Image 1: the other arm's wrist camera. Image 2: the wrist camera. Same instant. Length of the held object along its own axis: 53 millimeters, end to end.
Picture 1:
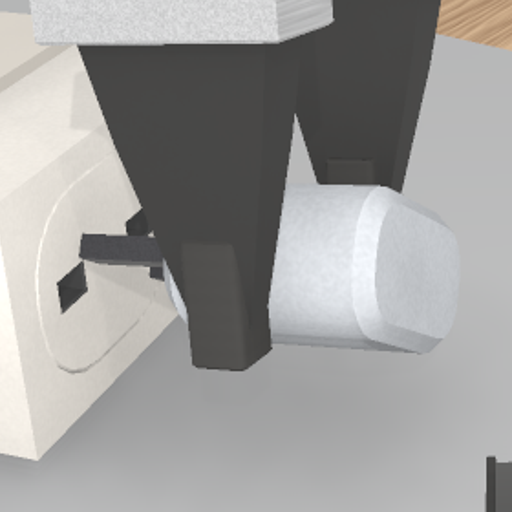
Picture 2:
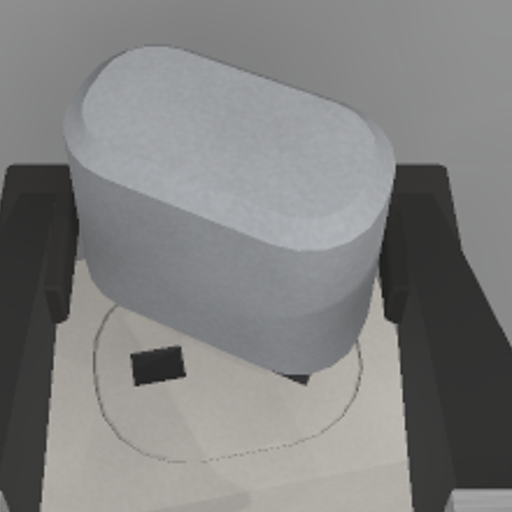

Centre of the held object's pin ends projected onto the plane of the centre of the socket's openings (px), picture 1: (106, 256)
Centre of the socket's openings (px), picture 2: (226, 353)
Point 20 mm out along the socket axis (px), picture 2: (224, 275)

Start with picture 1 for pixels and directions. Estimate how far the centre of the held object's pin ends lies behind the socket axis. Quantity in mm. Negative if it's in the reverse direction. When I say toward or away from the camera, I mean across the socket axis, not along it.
-0.1
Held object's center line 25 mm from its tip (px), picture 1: (258, 265)
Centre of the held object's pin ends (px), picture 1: (124, 259)
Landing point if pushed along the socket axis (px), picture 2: (227, 353)
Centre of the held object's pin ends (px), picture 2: (226, 340)

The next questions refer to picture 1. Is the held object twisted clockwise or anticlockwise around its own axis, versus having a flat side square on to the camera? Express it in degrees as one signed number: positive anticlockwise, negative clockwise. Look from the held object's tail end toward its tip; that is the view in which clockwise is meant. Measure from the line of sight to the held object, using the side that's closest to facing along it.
-7.2

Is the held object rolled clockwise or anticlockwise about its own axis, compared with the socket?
Clockwise

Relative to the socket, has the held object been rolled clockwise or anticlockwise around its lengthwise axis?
Clockwise

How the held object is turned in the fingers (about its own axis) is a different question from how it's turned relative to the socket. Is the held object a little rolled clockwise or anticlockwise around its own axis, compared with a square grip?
Clockwise
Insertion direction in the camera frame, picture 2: [0.02, 0.78, 0.62]
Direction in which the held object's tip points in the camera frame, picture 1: [-0.93, -0.03, 0.37]
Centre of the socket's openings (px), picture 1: (106, 256)
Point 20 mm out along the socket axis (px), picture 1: (214, 272)

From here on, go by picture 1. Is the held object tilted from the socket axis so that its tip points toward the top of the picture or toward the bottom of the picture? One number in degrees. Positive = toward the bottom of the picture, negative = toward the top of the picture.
5.0

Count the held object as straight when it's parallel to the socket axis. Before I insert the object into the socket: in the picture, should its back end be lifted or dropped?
Dropped

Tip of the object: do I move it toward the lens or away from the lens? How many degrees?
Toward the lens, 3.1°
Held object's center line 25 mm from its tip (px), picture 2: (226, 252)

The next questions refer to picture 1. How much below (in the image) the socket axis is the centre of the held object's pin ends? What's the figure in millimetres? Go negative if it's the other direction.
0.1

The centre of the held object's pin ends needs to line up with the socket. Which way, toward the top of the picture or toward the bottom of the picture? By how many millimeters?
0.1 mm up

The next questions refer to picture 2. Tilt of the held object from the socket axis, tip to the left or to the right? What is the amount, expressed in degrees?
0.9° left

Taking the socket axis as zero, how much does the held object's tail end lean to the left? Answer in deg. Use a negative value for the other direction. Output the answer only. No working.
-0.9
